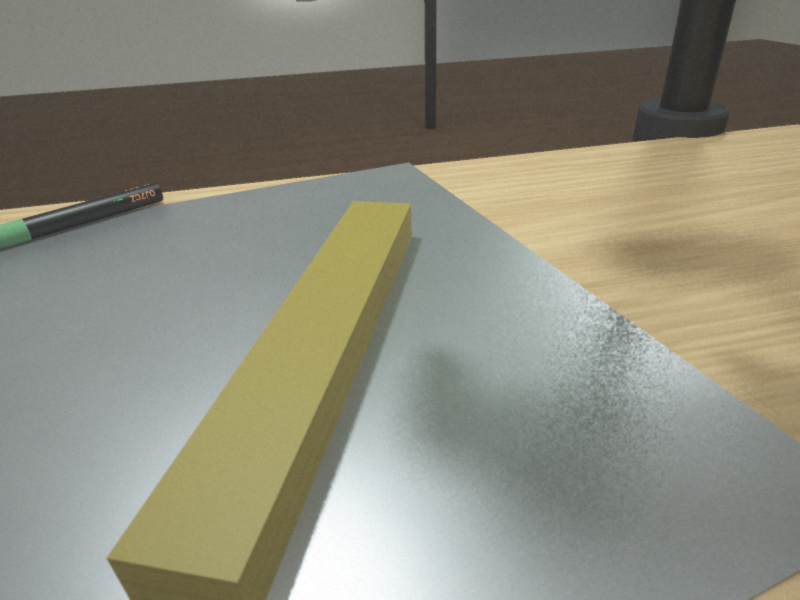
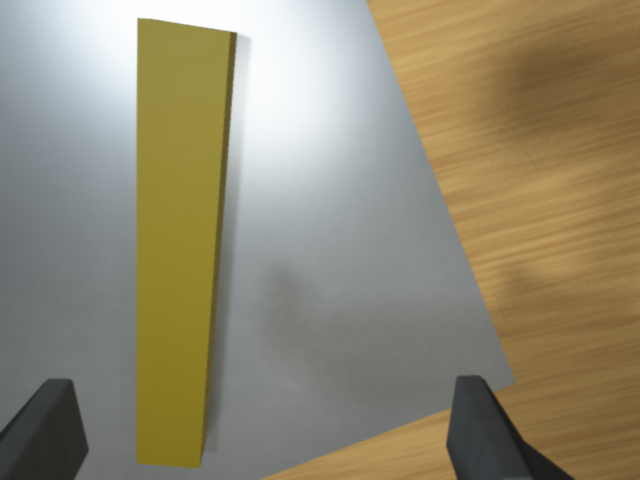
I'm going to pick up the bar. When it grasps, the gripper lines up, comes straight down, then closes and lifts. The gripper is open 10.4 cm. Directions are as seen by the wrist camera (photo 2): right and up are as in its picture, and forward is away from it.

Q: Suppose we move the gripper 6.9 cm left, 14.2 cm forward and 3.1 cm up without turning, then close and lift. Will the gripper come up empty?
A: No
